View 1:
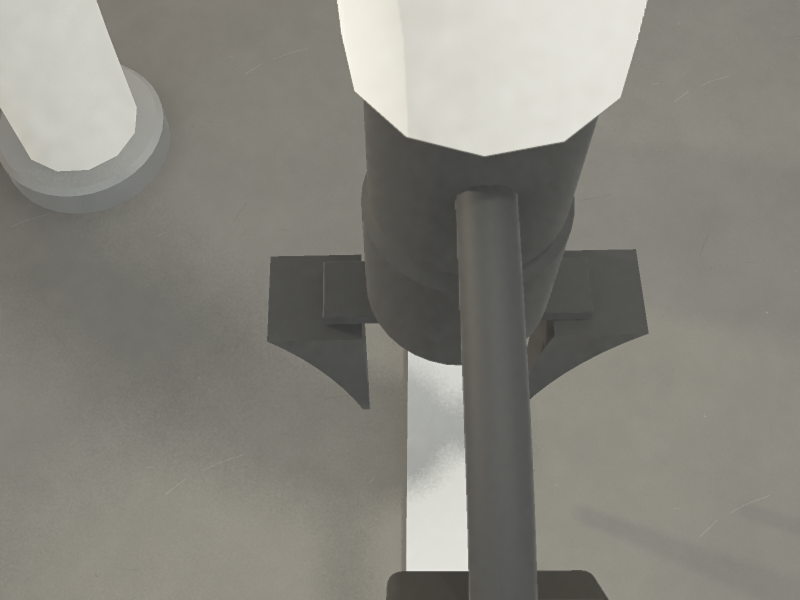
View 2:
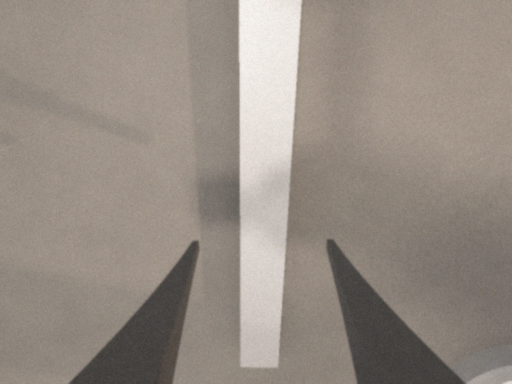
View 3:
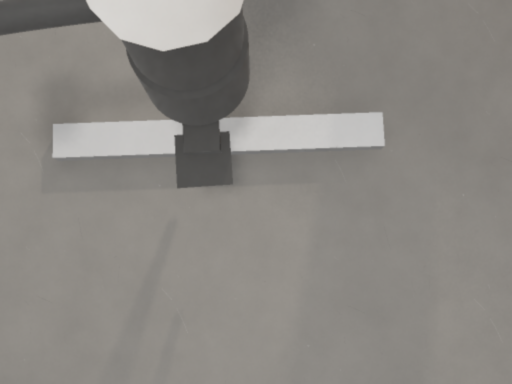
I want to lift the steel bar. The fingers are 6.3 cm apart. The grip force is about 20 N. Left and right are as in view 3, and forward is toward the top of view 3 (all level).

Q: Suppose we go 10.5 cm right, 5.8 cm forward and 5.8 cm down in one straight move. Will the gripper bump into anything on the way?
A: Yes
